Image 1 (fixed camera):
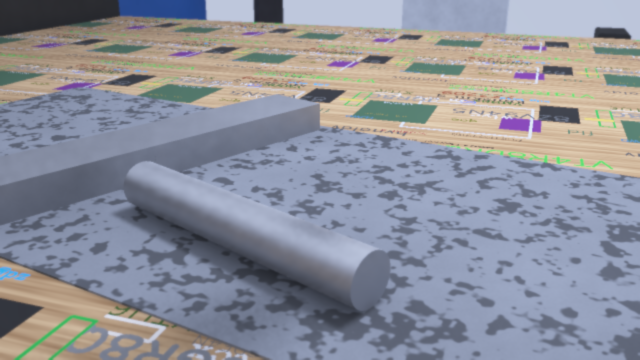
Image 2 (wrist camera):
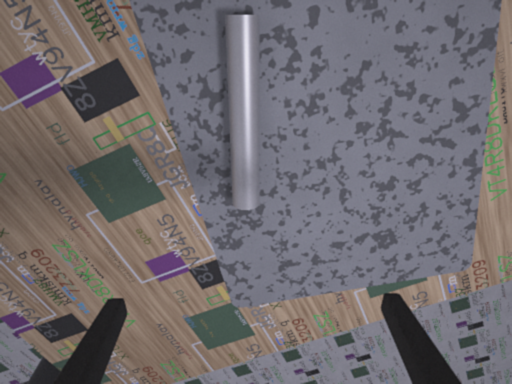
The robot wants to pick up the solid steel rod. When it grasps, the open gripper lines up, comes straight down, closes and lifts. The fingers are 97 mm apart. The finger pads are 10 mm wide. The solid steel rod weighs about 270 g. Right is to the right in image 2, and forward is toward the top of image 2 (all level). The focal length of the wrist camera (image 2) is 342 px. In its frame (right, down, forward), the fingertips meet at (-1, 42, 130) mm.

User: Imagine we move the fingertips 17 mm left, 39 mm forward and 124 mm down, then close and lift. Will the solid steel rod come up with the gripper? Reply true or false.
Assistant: true

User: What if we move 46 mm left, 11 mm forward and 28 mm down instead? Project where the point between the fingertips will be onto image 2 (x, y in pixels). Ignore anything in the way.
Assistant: (146, 236)

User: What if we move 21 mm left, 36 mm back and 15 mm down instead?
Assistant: (210, 334)

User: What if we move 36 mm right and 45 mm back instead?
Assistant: (336, 375)

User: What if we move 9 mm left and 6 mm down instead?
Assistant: (230, 292)

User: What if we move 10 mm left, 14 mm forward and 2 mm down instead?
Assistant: (227, 272)

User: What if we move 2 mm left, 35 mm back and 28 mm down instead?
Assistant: (250, 312)

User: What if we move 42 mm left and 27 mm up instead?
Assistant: (119, 370)
